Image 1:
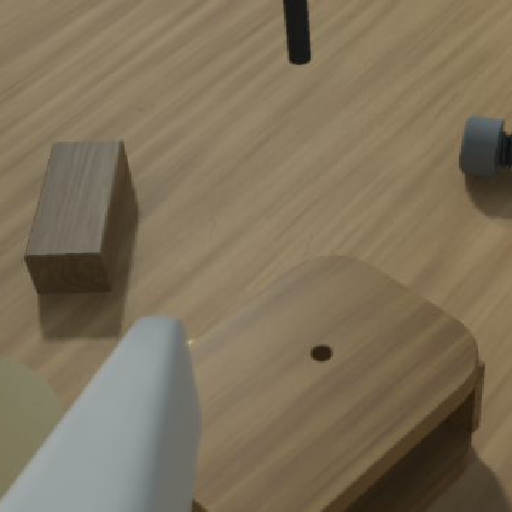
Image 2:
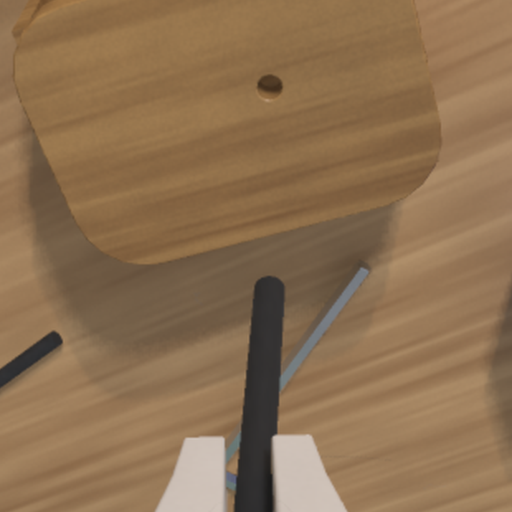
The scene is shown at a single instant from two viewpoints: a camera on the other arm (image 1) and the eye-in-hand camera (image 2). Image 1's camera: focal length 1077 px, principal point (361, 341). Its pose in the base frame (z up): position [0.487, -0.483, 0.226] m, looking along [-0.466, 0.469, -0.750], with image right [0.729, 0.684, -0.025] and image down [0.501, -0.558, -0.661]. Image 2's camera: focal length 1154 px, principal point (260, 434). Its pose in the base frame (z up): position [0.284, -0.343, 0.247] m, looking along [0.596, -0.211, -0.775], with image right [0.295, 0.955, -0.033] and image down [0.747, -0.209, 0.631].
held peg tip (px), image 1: (299, 58)
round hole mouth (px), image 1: (321, 353)
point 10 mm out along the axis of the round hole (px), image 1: (319, 324)
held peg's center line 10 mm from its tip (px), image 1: (296, 9)
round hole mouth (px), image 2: (269, 88)
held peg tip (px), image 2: (269, 289)
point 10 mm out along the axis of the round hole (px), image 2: (268, 110)
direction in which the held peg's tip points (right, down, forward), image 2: [0.05, -0.65, 0.76]
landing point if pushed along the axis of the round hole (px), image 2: (280, 69)
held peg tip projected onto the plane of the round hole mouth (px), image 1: (322, 339)
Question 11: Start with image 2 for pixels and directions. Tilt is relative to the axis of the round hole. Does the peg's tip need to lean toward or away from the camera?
It needs to lean away from the camera.
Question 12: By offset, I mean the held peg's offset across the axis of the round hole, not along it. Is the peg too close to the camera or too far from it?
Too close
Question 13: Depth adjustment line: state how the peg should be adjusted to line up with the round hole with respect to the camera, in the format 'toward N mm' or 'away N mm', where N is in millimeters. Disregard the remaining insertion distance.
away 3.8 mm
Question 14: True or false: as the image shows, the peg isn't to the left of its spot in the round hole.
True
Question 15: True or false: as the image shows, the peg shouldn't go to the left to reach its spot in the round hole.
False
